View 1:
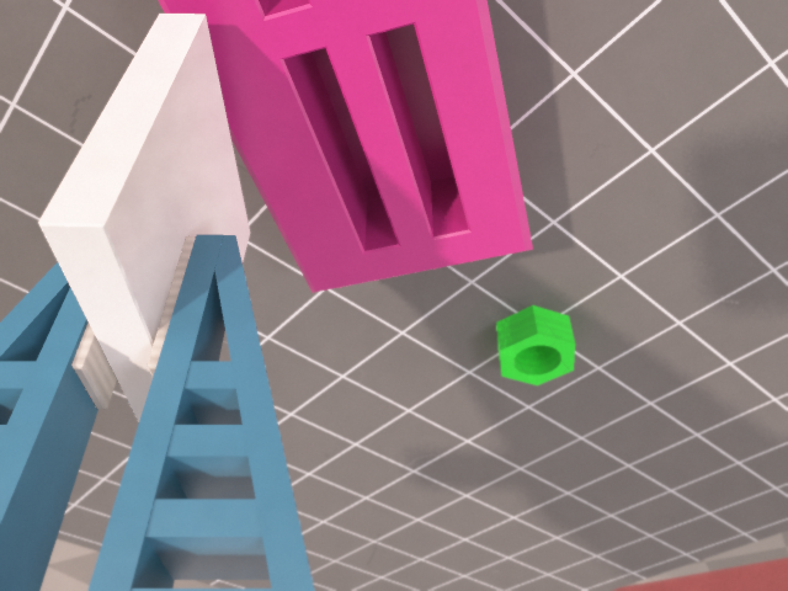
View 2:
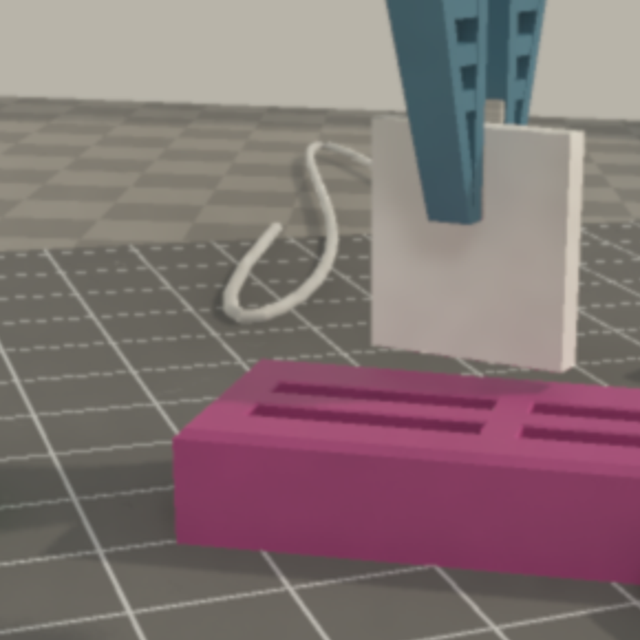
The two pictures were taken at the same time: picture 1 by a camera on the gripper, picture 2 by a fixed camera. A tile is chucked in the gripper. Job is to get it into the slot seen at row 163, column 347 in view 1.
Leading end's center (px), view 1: (211, 137)
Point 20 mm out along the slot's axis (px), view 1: (339, 254)
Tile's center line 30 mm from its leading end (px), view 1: (154, 293)
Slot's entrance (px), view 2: (384, 394)
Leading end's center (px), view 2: (471, 355)
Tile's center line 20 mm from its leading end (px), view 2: (474, 238)
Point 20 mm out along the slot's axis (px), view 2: (385, 273)
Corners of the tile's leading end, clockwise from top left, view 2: (371, 345), (387, 338), (574, 365), (561, 373)
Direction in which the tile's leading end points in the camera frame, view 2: [-0.04, 0.95, 0.29]
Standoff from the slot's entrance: 3 mm
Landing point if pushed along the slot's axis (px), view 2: (471, 372)
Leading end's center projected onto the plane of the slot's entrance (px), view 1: (215, 125)
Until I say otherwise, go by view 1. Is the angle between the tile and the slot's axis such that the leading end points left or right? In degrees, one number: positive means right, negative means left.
1.0
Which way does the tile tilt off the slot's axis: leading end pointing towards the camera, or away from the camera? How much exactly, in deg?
Towards, 1.4 degrees
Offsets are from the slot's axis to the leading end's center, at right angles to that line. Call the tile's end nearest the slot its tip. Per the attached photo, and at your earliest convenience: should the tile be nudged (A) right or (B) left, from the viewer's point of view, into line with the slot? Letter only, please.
A
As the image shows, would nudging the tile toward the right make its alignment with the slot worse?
No
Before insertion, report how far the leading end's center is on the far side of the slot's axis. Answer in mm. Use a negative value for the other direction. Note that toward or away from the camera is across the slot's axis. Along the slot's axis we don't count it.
-1
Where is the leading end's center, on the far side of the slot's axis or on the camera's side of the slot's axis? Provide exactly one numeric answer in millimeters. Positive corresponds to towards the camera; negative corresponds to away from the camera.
1
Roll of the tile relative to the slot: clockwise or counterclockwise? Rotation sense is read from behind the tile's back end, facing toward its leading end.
Clockwise
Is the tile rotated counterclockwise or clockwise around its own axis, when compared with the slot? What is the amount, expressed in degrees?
Clockwise, 15.8 degrees
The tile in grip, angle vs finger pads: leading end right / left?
Right
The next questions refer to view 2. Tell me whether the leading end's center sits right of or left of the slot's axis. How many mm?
Right, 14 mm
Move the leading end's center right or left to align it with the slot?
Left
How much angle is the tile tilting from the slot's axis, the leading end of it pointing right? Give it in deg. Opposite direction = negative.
0.3
